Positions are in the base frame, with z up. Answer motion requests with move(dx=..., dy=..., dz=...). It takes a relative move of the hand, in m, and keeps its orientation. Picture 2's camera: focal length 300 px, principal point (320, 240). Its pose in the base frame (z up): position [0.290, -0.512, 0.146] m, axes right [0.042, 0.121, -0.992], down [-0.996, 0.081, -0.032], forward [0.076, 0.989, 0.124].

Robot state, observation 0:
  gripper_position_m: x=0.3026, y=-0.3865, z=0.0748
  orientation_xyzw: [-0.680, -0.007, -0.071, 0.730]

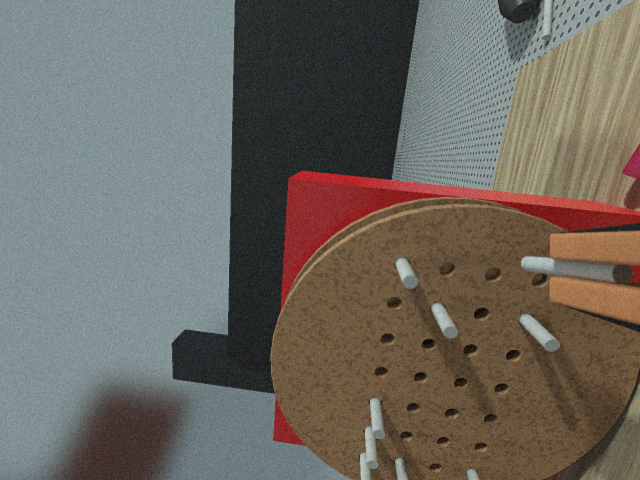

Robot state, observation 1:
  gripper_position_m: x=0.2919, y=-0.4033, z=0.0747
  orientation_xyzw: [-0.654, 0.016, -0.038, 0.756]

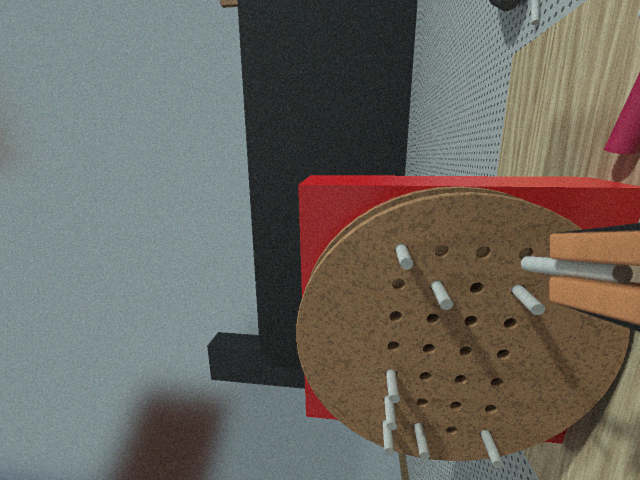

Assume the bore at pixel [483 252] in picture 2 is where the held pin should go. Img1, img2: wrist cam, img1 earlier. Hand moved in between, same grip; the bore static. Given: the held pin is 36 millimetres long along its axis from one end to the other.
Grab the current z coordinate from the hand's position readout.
0.0747
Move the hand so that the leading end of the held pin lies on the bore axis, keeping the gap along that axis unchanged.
move(dx=-0.0070, dy=0.0030, dz=0.0041)
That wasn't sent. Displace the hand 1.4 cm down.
move(dx=0.0000, dy=0.0000, dz=-0.0140)
